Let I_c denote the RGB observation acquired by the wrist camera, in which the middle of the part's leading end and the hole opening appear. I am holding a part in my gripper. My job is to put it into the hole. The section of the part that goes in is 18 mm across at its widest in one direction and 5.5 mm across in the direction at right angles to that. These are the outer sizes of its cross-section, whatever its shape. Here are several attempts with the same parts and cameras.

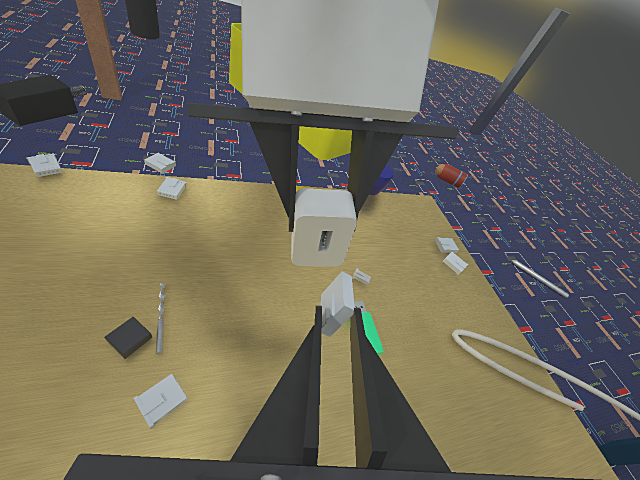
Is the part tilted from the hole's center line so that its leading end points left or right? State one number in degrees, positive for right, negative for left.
+3.5
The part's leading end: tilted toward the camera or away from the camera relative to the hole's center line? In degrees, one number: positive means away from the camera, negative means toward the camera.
+18.3
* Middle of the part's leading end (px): [335, 285]
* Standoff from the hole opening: 29 mm

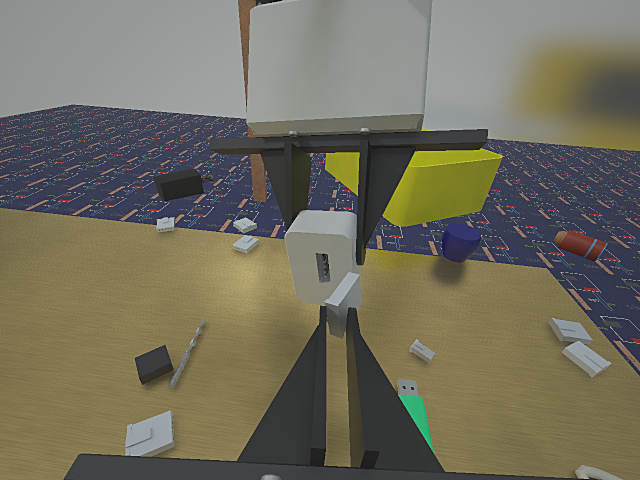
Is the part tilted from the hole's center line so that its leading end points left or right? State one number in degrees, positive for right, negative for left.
+14.6
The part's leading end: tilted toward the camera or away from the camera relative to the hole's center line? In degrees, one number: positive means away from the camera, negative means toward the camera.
-4.1
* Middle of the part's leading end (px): [355, 287]
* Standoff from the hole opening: 1 mm

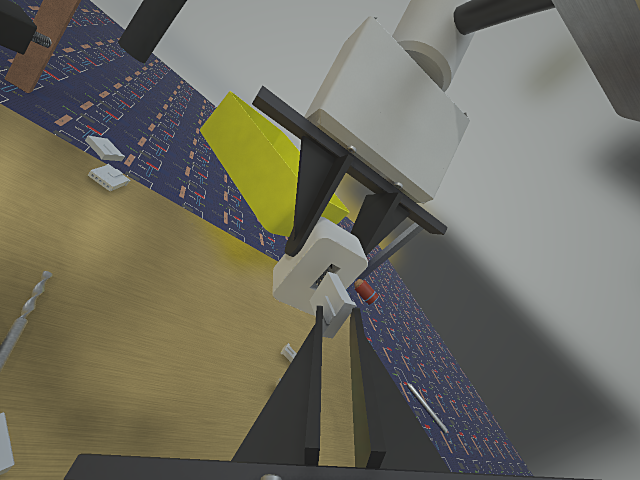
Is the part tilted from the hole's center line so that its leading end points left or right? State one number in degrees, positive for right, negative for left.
-9.7
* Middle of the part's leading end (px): [323, 287]
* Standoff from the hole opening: 7 mm

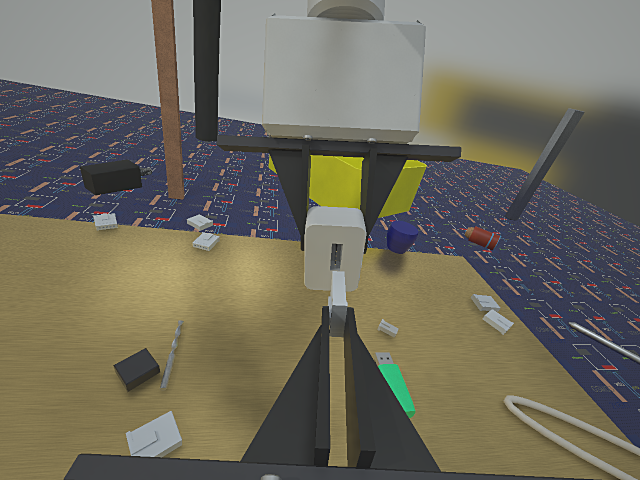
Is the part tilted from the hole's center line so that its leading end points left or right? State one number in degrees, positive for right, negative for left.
0.0
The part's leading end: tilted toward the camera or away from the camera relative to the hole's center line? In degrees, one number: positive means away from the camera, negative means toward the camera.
0.0
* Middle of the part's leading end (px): [336, 285]
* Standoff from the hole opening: 22 mm

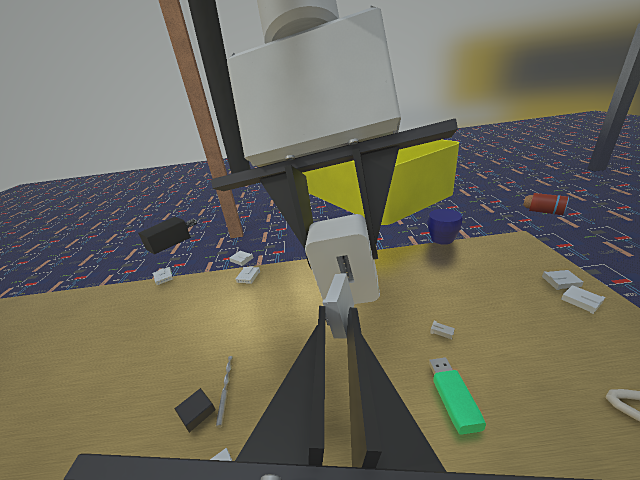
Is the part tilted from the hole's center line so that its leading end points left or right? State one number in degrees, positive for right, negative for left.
+10.5
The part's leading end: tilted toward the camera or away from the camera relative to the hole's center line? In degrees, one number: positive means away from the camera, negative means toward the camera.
+5.1
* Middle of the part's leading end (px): [345, 289]
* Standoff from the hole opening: 13 mm

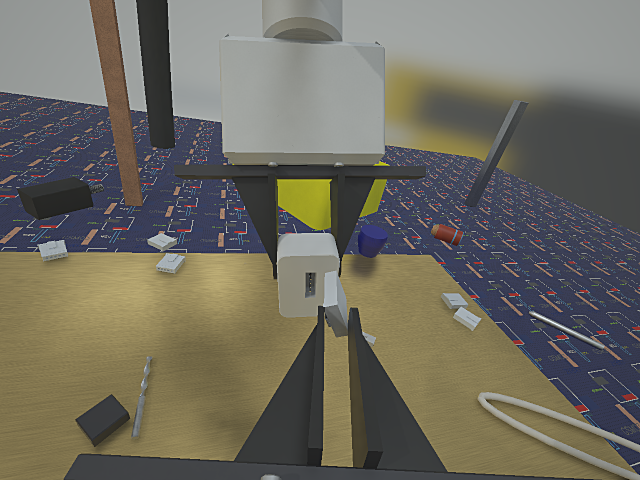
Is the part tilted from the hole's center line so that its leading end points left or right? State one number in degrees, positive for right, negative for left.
+6.9
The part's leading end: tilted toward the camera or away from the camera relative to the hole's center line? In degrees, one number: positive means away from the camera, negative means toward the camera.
+1.7
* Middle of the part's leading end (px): [335, 285]
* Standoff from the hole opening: 12 mm

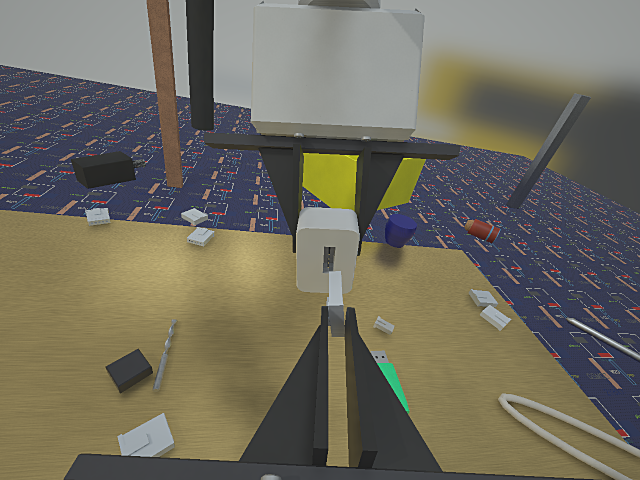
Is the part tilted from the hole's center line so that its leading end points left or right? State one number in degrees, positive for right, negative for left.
-0.2
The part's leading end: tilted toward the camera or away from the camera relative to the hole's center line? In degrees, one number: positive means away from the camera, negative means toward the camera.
+2.4
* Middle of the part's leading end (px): [336, 285]
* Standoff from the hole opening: 17 mm
